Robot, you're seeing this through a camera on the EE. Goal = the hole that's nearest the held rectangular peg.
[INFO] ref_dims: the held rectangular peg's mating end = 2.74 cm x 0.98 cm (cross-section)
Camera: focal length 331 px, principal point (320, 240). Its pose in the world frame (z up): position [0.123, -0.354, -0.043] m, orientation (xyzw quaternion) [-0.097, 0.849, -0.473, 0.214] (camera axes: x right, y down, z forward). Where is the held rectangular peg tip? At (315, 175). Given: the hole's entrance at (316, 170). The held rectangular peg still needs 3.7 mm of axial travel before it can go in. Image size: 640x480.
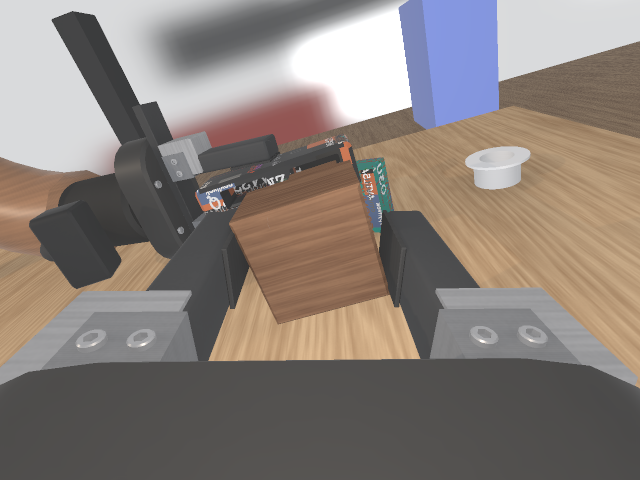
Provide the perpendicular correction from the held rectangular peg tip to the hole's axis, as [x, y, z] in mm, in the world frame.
[-1.1, -0.5, 1.5]
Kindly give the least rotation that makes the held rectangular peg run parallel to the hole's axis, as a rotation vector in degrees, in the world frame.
[0, 0, 0]
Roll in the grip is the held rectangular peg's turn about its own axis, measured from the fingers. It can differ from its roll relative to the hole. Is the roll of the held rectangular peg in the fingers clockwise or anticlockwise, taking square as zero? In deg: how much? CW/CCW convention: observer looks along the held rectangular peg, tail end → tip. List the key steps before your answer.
Across its tip, its midline runs from (292, 183) to (338, 168)
Square in the fingers, that would run from (290, 175) to (339, 175)
So it's rolled about 18° anticlockwise
=> Anticlockwise, 18 degrees
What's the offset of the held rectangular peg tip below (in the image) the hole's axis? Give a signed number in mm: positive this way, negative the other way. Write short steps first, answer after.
Tip at (315, 175), hole at (316, 170)
Gap along the axis ≈ 3.7 mm
Pushed straight in, it lands at (315, 174)
Its miss has a component of 3.1 px toward the bottom of the picture
Scale that way ≈ 1.72 px/mm
Offset = 3.1 / 1.72 = 1.8 mm
=> 1.8
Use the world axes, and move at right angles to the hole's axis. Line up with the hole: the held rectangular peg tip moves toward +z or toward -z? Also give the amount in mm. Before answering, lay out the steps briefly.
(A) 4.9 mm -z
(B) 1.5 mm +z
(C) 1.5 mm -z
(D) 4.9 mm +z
Move to the right ≈ 0.7 mm, along [-0.88, -0.38, -0.27]
Move toward the bottom of the picture ≈ -1.8 mm, along [0.23, 0.14, -0.96]
z: 0.7 × -0.27 + -1.8 × -0.96 = 1.5 mm
=> B
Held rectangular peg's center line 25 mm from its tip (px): (314, 189)
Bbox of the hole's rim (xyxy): [288, 152, 343, 188]
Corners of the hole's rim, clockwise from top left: (288, 169), (338, 152), (343, 172), (295, 188)
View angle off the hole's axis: 14 degrees
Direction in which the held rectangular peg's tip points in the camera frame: [-0.01, -0.44, 0.90]
